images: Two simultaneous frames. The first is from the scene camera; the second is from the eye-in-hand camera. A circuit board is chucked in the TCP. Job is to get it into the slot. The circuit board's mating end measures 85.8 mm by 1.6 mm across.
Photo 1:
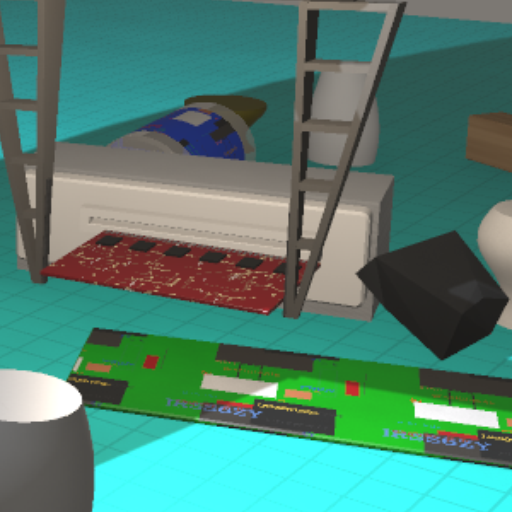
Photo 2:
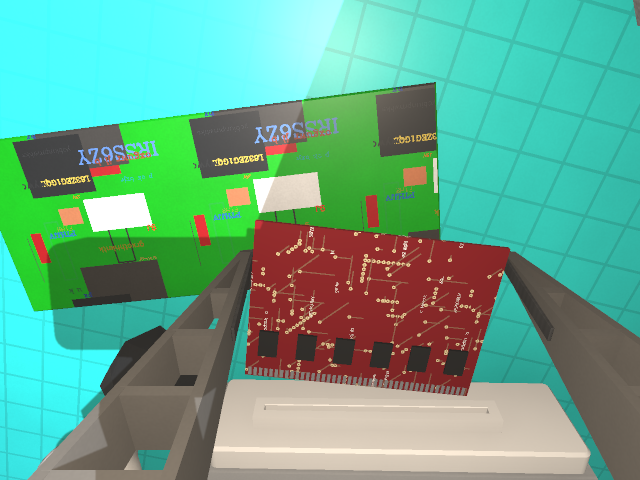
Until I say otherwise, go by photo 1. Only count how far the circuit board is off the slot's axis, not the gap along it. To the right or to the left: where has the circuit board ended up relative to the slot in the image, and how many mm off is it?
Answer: To the right, 7.8 mm
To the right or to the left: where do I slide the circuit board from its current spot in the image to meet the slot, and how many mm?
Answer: To the left, 7.8 mm
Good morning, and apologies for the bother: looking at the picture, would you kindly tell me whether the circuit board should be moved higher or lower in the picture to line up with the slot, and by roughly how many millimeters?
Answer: Higher, by 1.3 mm
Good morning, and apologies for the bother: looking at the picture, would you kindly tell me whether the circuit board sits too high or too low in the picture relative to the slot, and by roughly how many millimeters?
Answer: Too low, by 1.3 mm
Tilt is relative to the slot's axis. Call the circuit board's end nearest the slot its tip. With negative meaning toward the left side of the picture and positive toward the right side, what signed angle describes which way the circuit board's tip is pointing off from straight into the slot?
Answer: +7°
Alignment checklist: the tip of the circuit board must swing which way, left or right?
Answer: left
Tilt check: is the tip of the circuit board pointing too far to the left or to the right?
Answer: right
